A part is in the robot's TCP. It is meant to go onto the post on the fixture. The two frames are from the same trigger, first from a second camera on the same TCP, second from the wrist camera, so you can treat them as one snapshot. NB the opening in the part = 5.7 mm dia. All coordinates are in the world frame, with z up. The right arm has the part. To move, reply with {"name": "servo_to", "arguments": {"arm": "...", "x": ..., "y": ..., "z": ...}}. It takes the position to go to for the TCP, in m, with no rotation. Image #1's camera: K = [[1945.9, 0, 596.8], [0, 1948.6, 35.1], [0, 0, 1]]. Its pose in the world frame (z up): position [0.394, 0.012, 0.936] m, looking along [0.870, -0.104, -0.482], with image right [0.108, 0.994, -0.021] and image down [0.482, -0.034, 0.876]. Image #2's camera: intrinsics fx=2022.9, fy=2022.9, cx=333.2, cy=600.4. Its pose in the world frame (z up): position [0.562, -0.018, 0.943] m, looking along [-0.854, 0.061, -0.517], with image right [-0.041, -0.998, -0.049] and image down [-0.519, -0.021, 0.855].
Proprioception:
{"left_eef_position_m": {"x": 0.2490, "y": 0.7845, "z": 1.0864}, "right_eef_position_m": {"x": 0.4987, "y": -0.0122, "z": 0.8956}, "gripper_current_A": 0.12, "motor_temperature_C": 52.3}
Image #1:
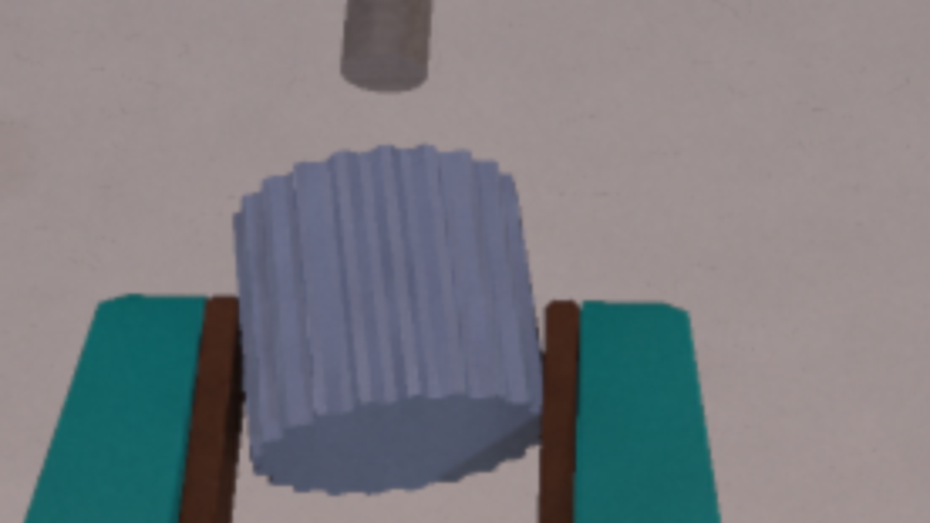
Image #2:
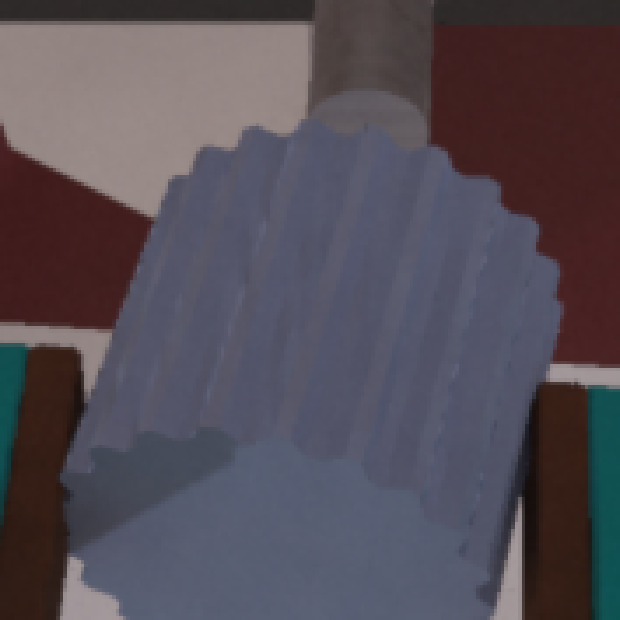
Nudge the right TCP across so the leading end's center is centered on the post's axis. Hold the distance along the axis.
{"name": "servo_to", "arguments": {"arm": "right", "x": 0.4978, "y": -0.0122, "z": 0.8956}}

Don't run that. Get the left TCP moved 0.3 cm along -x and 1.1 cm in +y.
{"name": "servo_to", "arguments": {"arm": "left", "x": 0.2460, "y": 0.7955, "z": 1.0864}}
